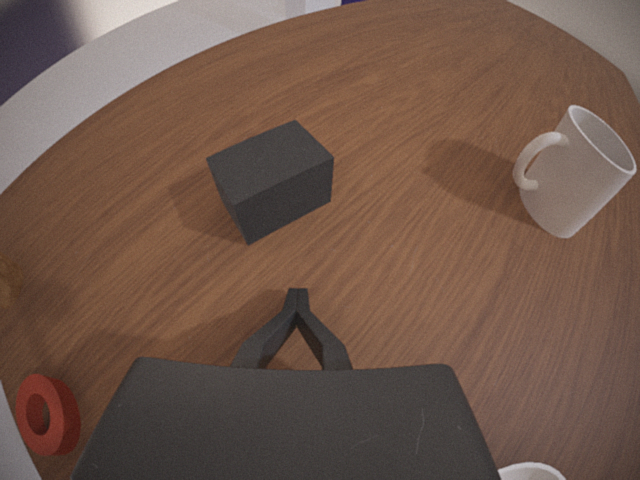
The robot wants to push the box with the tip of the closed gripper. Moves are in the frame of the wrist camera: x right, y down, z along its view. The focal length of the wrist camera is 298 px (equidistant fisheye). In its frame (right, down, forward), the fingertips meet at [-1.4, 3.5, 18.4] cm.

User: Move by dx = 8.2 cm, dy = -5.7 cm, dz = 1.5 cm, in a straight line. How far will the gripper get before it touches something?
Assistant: All the way
